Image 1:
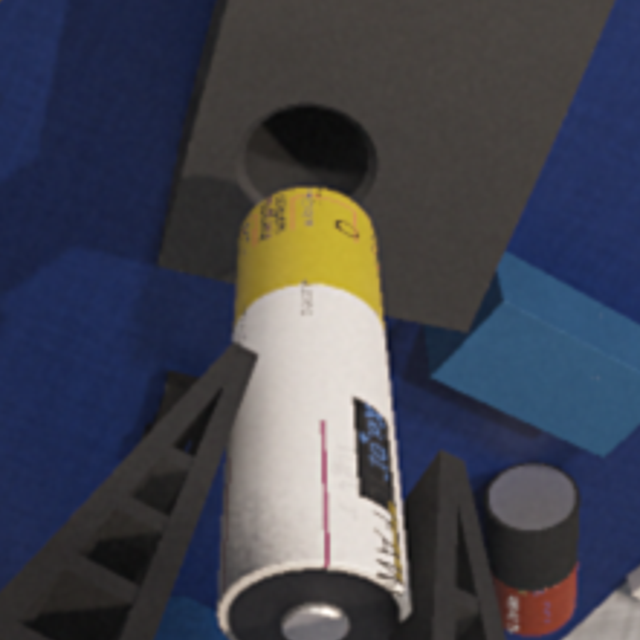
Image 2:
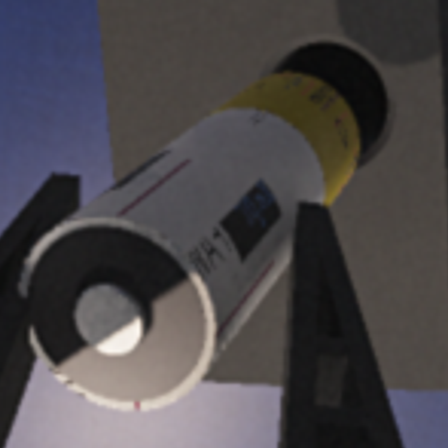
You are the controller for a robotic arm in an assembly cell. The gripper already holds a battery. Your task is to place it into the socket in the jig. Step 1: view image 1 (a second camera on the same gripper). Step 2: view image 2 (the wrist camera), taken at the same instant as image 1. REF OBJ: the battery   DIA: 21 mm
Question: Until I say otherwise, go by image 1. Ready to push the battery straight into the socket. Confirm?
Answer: Yes. It's lined up and straight, so guide it straight in.
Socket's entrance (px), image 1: (306, 165)
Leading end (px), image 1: (307, 242)
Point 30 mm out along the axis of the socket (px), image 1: (306, 272)
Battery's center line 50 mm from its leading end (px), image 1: (311, 486)
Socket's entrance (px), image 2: (324, 105)
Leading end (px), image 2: (291, 140)
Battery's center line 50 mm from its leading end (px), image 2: (181, 250)
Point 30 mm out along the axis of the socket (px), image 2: (279, 152)
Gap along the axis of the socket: 22.5 mm
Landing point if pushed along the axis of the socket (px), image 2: (323, 106)
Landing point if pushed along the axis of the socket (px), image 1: (307, 165)
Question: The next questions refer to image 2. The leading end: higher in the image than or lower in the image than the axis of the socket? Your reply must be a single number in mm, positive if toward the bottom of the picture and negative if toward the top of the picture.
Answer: 0.1
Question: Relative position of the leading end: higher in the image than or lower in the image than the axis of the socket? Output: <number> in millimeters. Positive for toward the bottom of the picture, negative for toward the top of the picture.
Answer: 0.1
